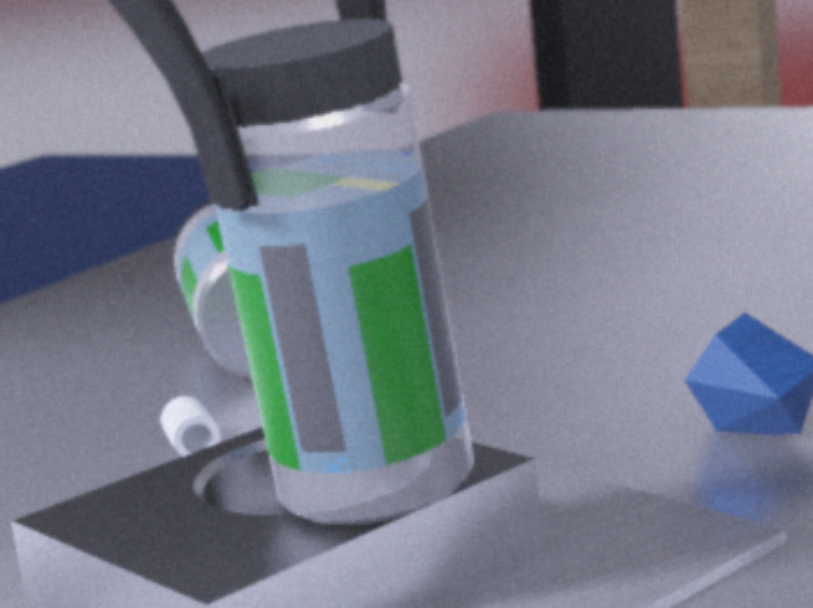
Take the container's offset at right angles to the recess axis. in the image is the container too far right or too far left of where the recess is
too far right
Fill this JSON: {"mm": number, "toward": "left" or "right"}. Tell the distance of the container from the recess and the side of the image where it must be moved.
{"mm": 14.4, "toward": "left"}
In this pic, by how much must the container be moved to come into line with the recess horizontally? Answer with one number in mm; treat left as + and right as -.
+14.4 mm
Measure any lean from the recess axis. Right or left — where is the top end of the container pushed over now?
It is pushed over to the left.
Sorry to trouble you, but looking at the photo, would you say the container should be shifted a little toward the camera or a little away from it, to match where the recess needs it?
away
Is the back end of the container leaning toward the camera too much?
Yes
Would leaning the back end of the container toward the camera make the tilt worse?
Yes
